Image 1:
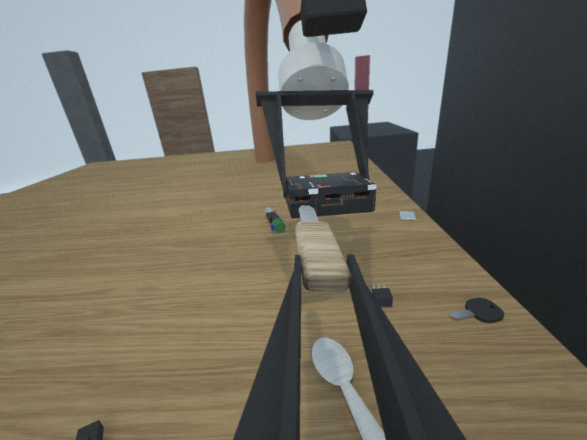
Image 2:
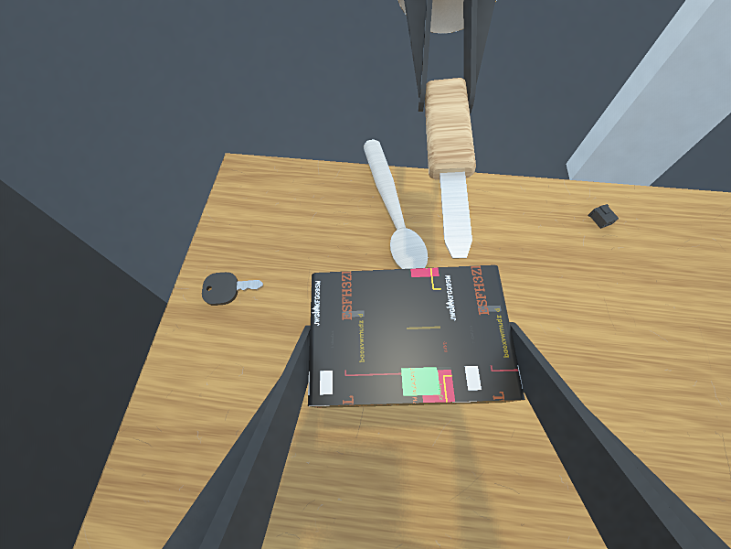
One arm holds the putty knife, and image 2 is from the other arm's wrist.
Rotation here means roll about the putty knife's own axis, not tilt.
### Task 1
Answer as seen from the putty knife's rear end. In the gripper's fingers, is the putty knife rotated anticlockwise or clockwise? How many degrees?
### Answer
clockwise, 5°
